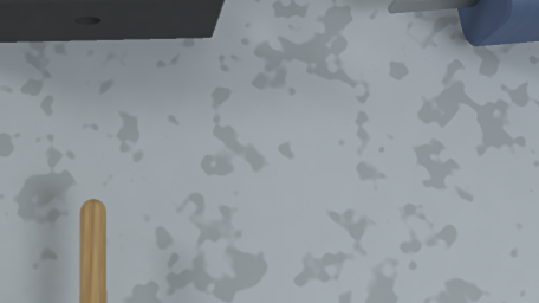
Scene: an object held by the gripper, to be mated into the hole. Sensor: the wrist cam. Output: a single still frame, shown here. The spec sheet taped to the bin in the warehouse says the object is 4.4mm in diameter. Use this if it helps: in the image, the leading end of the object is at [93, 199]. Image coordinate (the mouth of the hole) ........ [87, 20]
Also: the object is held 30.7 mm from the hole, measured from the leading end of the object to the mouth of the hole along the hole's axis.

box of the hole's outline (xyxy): [74, 16, 100, 24]
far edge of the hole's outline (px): [87, 24]
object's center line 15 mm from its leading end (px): [93, 293]
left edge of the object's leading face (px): [87, 199]
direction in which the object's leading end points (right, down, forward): [-0.03, -0.92, 0.38]
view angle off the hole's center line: 72°
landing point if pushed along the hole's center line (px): [90, 24]
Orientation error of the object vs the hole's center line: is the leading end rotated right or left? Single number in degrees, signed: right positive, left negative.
1
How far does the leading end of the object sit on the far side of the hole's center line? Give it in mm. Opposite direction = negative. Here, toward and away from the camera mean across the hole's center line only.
2
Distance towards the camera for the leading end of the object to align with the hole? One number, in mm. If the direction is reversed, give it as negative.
2
